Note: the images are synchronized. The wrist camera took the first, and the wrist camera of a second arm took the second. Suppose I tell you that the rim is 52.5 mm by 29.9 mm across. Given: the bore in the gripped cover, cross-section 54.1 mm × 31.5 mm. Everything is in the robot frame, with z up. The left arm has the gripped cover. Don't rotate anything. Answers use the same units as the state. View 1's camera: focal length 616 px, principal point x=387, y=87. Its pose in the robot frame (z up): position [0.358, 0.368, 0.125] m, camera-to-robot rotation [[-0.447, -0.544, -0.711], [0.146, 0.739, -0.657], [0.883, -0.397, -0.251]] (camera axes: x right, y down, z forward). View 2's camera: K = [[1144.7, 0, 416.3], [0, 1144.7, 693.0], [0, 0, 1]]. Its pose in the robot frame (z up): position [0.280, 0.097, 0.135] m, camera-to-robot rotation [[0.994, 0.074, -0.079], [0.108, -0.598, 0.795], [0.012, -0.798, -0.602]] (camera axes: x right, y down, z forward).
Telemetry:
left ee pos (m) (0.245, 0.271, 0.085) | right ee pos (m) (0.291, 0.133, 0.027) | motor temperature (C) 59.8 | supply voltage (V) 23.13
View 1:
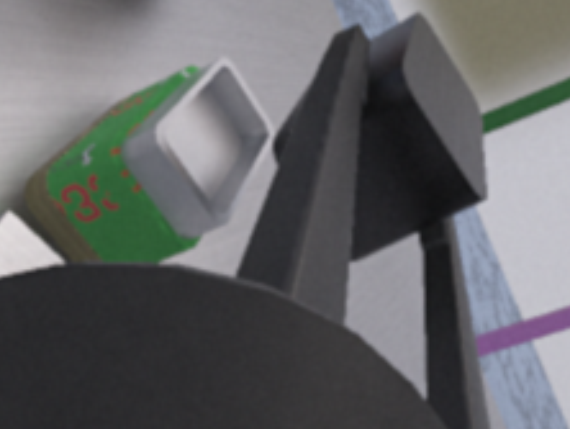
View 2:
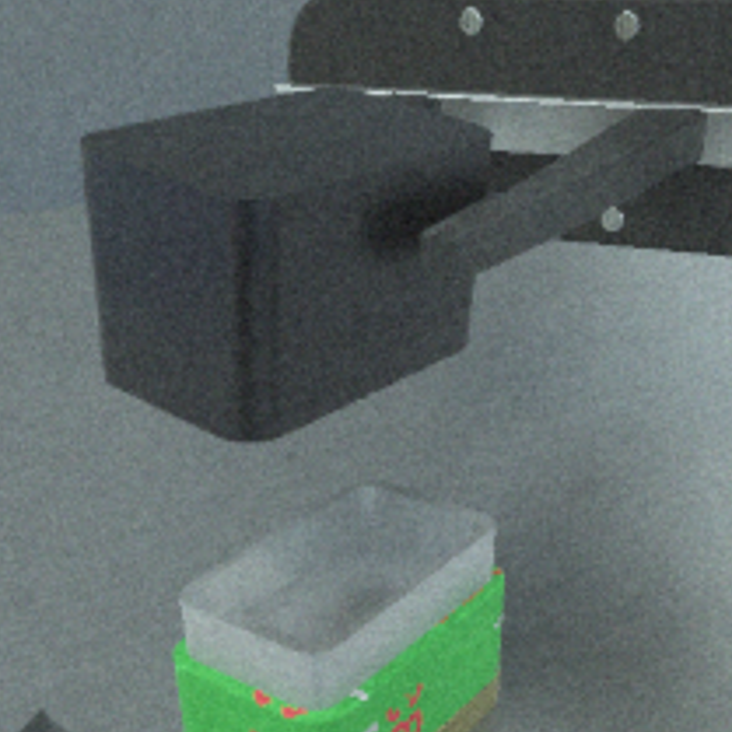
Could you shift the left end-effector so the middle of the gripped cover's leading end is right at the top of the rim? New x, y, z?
(0.255, 0.257, 0.057)

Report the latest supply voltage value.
23.13 V
